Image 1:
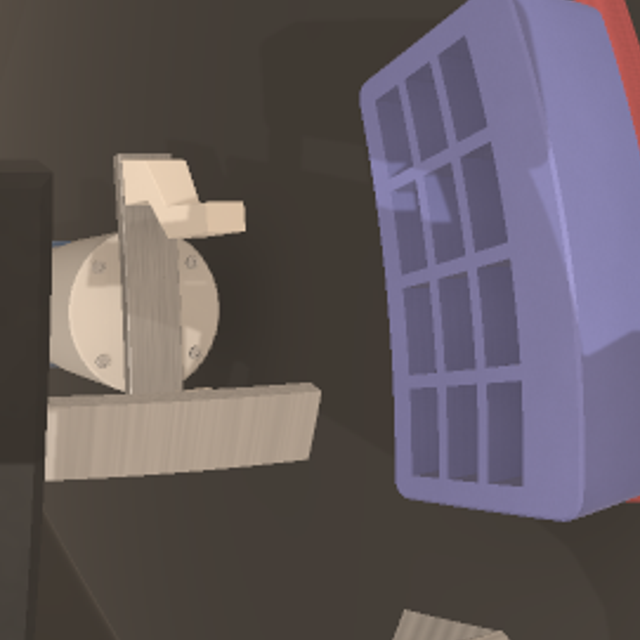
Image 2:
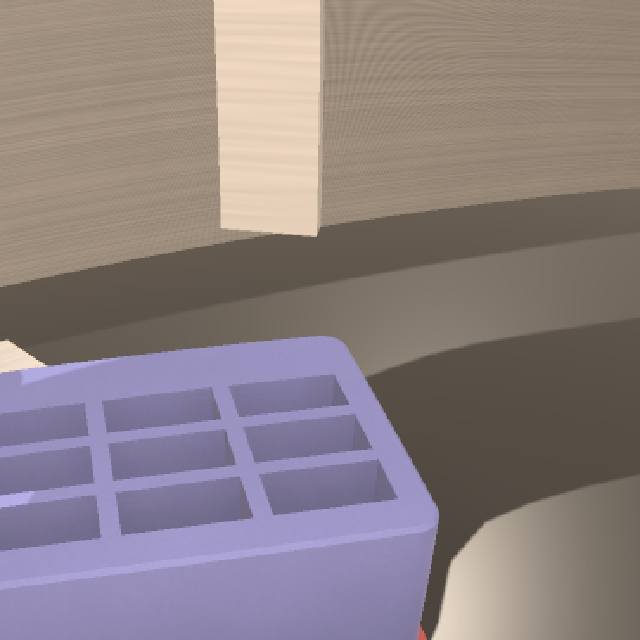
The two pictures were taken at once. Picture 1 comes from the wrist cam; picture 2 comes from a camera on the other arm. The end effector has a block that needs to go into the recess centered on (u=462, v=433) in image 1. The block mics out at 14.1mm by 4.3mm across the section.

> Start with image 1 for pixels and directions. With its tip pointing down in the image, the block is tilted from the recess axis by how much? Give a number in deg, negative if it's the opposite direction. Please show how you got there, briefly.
Tip at (310, 421)
30 mm back along its center line: (163, 433)
If it were straight, that would be at (163, 433)
The difference has a component of 0.0 px down in the image
At about 5.63 px/mm, that's 0.0 / 5.63 = 0.0 mm
Its rear end leans asin(0.0 / 30) = 0° that way
So: 0
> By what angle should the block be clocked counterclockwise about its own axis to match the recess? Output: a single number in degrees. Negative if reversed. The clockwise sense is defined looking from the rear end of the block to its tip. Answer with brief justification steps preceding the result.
Across its tip, its midline runs from (304, 454) to (317, 386)
Matched to the recess, that would run from (311, 458) to (309, 383)
So it's rolled about 24° clockwise
So: 24
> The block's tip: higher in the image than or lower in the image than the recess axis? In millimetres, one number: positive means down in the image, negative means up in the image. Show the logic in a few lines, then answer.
Tip at (310, 421), recess at (462, 433)
Gap along the axis ≈ 39.0 mm
Pushed straight in, it lands at (460, 402)
Its miss has a component of 31.0 px up in the image
Scale that way ≈ 4.74 px/mm
Offset = 31.0 / 4.74 = 6.5 mm
So: -6.5
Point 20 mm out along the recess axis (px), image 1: (390, 444)
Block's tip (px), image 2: (271, 228)
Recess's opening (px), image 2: (306, 437)
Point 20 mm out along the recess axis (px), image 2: (310, 334)
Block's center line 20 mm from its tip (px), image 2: (270, 97)
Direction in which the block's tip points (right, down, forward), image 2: [0.04, 0.76, 0.65]
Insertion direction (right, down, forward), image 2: [0.04, 0.76, 0.65]
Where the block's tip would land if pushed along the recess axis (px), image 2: (269, 442)
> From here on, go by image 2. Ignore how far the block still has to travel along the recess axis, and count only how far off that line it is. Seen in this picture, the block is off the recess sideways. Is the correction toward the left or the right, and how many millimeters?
Toward the right, 6.3 mm
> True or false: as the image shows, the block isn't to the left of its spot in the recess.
False
